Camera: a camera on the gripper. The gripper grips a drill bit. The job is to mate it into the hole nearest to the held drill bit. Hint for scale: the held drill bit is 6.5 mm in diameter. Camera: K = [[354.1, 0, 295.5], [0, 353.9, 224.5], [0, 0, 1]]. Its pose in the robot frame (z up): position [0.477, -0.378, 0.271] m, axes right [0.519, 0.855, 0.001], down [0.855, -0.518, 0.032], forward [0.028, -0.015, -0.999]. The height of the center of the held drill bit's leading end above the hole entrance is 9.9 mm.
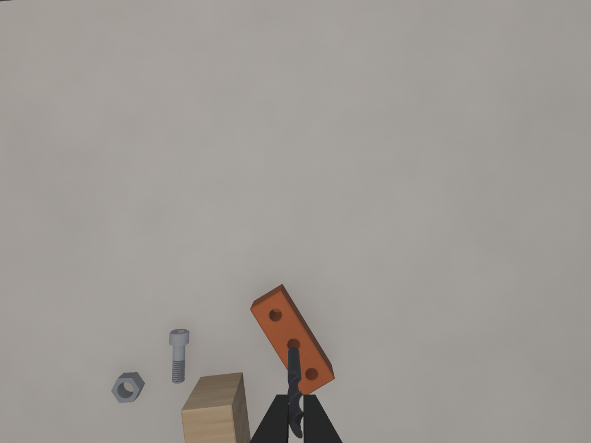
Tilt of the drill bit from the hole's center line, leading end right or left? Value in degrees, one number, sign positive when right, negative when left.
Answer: -1

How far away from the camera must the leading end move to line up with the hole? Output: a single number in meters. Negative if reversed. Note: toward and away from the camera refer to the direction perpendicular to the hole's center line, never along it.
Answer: -0.0003

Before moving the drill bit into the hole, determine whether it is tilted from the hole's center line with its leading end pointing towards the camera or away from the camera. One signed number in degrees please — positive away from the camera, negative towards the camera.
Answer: +4

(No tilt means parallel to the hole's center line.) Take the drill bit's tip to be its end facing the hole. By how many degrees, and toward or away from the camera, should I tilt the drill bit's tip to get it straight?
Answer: 4 degrees, toward the camera.

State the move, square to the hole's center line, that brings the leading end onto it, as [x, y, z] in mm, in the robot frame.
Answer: [-0.2, 0.1, 0.0]

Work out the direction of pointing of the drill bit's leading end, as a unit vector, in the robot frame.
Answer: [0.04, -0.05, -1.00]

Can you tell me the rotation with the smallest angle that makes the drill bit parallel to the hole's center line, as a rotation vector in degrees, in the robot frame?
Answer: [3, 2, 0]
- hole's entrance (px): (293, 345)
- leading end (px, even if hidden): (293, 352)
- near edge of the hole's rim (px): (293, 339)
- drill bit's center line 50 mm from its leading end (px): (295, 389)
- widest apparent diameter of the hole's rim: 12 px
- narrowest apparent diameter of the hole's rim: 12 px
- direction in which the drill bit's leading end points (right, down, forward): [-0.02, 0.03, 1.00]
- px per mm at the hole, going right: 1.7
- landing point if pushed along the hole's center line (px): (293, 345)
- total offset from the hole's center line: 0.0003 m
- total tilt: 4 deg
